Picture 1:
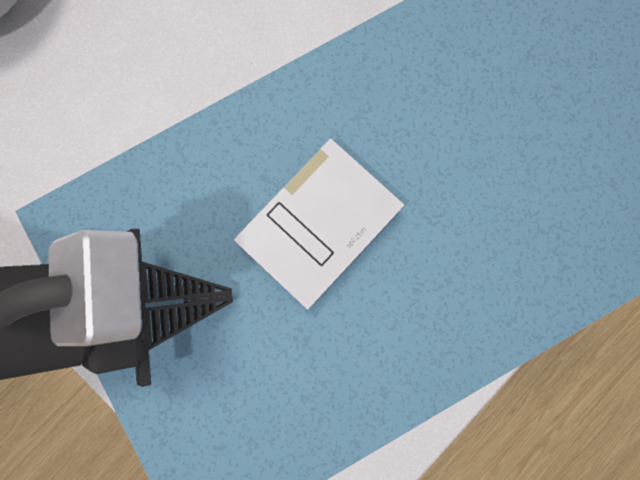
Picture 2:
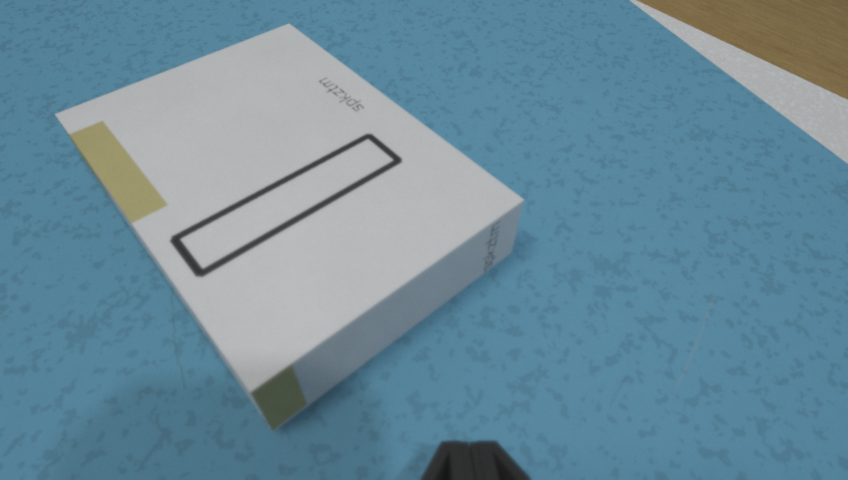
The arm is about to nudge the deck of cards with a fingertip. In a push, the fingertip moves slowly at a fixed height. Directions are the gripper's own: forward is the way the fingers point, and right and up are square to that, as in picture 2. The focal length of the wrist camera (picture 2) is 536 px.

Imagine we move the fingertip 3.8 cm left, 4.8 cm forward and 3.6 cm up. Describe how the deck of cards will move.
It slides along with almost no turn.
